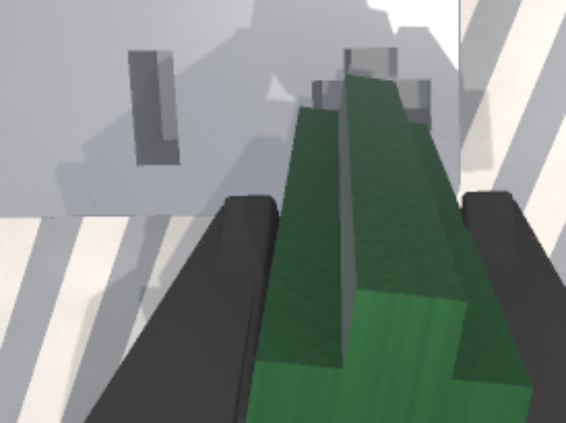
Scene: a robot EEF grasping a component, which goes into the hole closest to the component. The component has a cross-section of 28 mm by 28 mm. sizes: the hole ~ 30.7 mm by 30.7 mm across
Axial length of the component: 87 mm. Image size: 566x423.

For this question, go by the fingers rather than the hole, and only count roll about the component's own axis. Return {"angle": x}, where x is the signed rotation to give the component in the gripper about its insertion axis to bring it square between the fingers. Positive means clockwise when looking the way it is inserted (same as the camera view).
{"angle": -11}

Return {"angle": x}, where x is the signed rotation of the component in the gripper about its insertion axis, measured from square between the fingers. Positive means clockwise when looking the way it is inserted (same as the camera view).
{"angle": 11}

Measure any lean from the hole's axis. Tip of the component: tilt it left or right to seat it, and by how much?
Right by 6°

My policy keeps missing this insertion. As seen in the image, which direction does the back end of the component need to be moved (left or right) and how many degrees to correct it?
Left, 6 degrees

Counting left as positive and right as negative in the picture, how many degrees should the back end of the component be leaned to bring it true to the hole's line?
6°

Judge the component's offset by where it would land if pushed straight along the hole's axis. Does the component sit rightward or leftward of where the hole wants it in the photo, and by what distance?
Leftward, 1 mm

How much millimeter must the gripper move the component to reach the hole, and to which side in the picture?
1 mm to the right

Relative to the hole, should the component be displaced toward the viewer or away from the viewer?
Away from the viewer

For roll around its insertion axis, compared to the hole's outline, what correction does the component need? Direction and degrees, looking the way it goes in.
Counterclockwise 11°

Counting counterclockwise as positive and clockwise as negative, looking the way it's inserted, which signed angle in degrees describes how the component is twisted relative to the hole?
-11°

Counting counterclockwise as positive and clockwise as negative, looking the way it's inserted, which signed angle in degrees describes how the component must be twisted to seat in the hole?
11°
